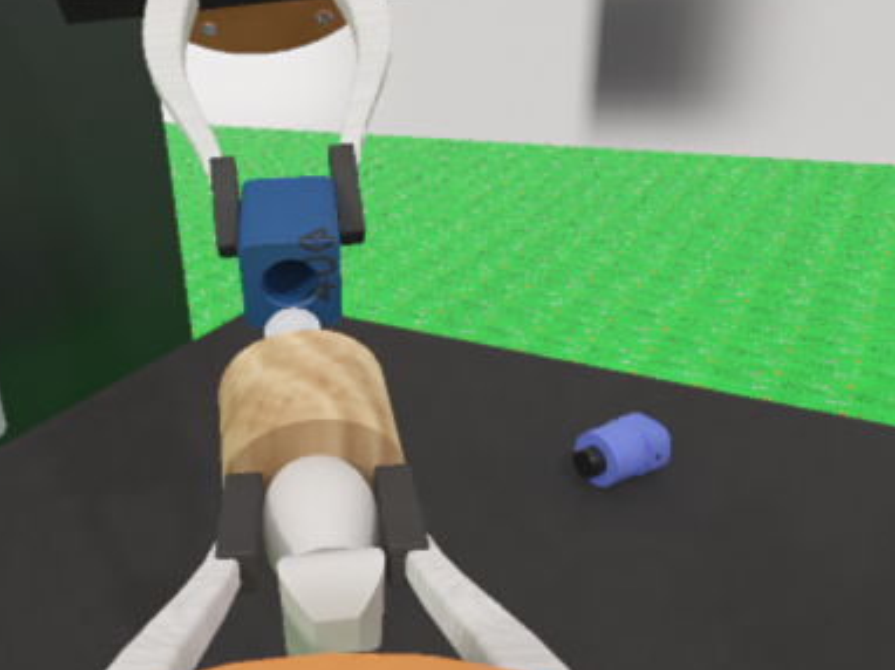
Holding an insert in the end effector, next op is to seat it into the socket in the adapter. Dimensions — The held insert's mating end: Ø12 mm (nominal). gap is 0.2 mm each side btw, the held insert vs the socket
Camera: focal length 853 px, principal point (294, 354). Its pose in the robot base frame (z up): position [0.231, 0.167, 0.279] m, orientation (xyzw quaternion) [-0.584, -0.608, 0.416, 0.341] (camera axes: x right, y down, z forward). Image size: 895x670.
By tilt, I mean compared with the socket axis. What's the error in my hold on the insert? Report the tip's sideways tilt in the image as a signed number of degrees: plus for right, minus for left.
-4°

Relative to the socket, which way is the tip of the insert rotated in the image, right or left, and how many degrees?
Left, 4 degrees

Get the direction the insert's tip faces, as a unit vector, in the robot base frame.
[-0.94, -0.16, 0.29]

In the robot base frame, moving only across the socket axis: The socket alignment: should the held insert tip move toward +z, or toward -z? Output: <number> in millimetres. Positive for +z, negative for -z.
4

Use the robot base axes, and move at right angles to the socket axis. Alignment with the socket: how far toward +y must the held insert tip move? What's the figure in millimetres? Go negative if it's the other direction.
0

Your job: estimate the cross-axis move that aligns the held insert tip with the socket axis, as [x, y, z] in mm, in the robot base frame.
[1.3, 0.3, 4.2]

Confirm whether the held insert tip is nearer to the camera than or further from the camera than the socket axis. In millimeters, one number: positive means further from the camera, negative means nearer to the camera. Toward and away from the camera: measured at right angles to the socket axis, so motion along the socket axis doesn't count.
4

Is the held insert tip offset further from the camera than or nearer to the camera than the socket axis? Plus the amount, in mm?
4 mm further

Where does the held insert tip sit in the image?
(292, 328)

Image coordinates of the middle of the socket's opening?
(290, 284)

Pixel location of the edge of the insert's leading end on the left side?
(266, 330)

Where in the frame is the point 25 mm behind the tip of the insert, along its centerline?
(304, 410)

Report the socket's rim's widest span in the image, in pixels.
55

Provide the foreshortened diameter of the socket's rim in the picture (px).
44

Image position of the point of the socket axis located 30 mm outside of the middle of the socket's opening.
(293, 376)

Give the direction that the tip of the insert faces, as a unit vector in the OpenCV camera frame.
[-0.09, -0.66, 0.74]

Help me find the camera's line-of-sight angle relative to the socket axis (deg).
37

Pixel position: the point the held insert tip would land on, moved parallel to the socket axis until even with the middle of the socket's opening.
(291, 299)

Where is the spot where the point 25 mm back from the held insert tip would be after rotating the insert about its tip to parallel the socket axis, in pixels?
(294, 411)
